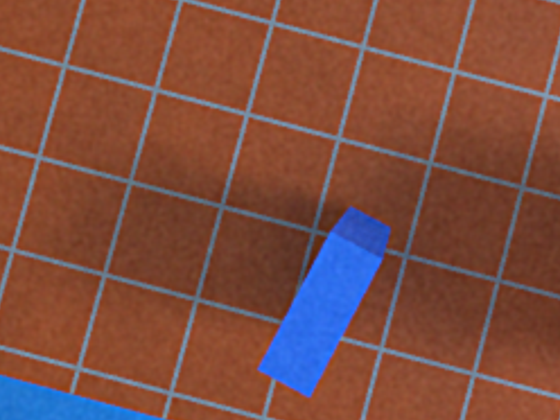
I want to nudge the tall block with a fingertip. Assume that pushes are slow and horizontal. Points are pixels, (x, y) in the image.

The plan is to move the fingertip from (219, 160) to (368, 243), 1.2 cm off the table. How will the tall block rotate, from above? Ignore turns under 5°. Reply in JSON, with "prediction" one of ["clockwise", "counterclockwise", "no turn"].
{"prediction": "clockwise"}
